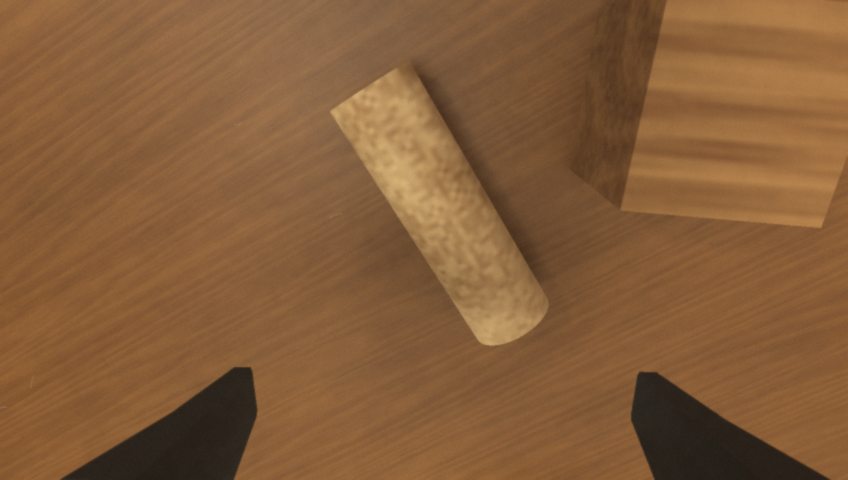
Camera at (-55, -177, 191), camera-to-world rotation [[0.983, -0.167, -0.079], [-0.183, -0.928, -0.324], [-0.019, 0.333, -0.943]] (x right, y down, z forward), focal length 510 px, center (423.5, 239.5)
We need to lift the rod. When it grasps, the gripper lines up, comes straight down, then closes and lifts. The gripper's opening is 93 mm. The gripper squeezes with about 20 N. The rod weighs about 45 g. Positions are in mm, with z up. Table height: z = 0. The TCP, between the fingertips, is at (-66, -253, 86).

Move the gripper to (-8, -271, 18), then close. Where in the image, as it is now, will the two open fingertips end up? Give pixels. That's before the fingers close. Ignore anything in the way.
(477, 295) and (728, 297)

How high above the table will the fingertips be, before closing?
18 mm

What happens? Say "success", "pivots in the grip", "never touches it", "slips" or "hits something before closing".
hits something before closing
